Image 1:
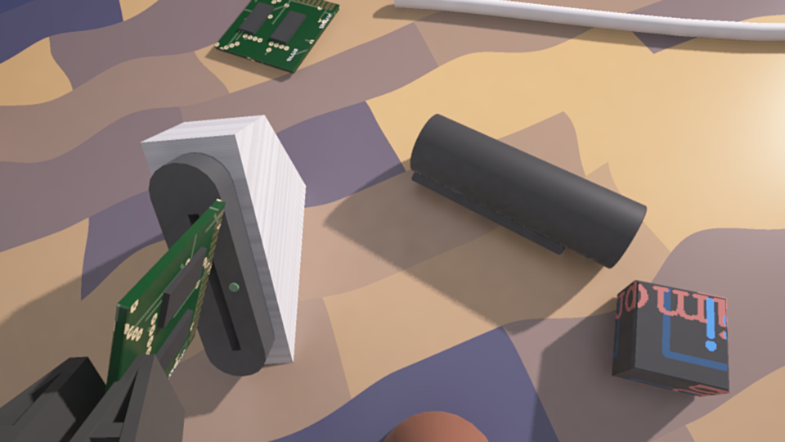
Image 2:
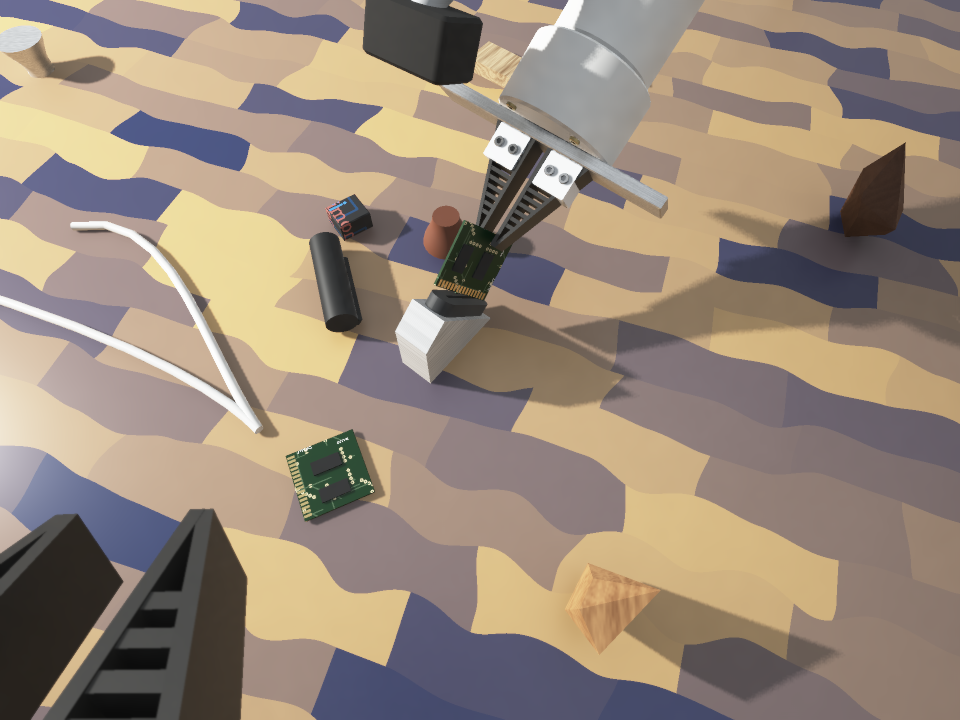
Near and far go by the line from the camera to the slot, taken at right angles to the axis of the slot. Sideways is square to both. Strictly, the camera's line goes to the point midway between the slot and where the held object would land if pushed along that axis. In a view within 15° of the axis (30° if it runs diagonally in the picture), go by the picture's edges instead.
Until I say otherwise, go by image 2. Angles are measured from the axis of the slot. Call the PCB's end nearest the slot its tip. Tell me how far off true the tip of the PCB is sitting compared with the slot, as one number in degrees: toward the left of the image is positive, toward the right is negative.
-3.1°
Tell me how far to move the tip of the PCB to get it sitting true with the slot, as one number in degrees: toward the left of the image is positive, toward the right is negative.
3.1°
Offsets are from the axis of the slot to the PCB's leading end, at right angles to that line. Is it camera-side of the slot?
Yes.
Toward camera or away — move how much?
4.8 mm away from the camera.
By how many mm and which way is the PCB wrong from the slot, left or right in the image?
2.0 mm left
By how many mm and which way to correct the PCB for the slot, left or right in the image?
2.0 mm right
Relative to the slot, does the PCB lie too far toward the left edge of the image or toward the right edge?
It lies too far toward the left edge.
